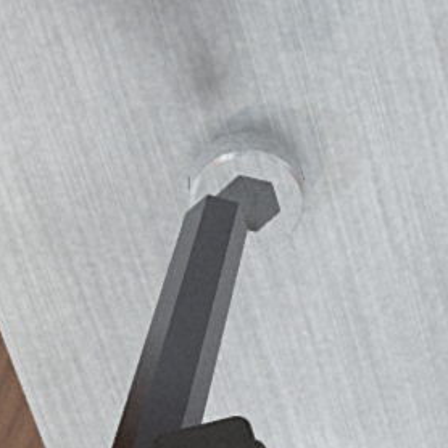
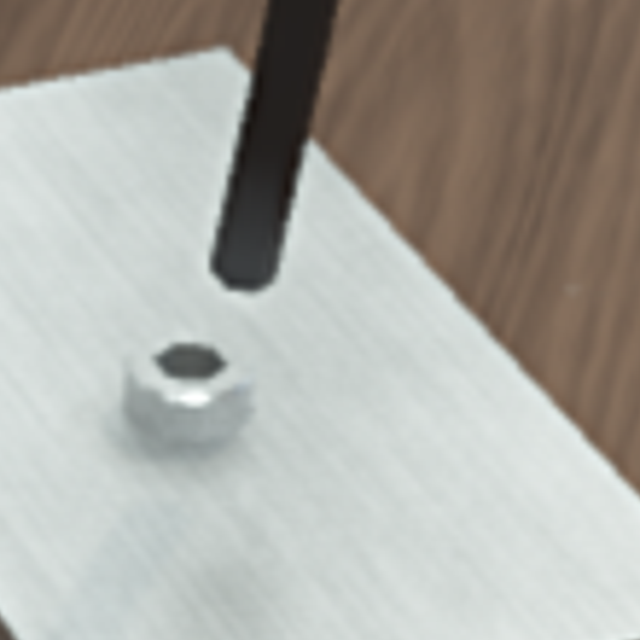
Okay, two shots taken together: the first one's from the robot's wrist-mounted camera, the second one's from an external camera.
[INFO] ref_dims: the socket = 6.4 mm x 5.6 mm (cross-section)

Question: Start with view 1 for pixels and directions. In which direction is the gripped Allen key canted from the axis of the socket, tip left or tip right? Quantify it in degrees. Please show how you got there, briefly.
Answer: Tip at [217, 219]
30 mm back along its center line: [159, 428]
If it were straight, that would be at [224, 430]
The difference has a component of 65.4 px left
At about 14.27 px/mm, that's 65.4 / 14.27 = 4.6 mm
Its rear end leans asin(4.6 / 30) = 9° that way, so its tip points right
Answer: 9 deg right

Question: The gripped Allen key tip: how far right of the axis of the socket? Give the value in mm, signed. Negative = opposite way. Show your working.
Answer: Tip at [217, 219], socket at [247, 203]
Gap along the axis ≈ 10.2 mm
Pushed straight in, it lands at [215, 166]
Its miss has a component of 30.5 px left
Scale that way ≈ 10.71 px/mm
Offset = 30.5 / 10.71 = 2.8 mm
Answer: -2.8

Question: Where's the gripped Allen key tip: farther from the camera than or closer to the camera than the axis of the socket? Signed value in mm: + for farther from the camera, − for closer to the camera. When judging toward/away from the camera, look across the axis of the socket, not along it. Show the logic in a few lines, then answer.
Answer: View 1: tip at [217, 219], socket at [247, 203]
View 2: tip at [240, 279], socket at [190, 362]
Let g be the gap along the axis, d the offset away from view 1's camera, and s the offset to the right in view 1
s ≈ -2.9 mm
In view 1 it looks 1.2 mm out along the axis: 0.48 g + 0.88 d + 0.02 s = 1.2
In view 2 it looks 6.8 mm out along the axis: 0.85 g + 0.52 d - 0.13 s = 6.8
Solving: g = 10.0 mm, d = -4.0 mm
Answer: -4.0

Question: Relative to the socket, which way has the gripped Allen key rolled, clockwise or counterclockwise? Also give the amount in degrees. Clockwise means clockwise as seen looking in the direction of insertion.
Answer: 1 deg counterclockwise
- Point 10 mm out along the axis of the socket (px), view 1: [251, 258]
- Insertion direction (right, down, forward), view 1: [0.03, -0.40, 0.92]
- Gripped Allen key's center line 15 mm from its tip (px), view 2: [277, 117]
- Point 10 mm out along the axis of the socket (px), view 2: [195, 257]
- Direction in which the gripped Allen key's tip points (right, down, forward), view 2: [-0.21, 0.90, 0.38]
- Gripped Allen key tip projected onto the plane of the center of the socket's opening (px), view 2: [235, 386]

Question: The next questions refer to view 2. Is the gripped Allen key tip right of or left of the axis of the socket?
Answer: Right
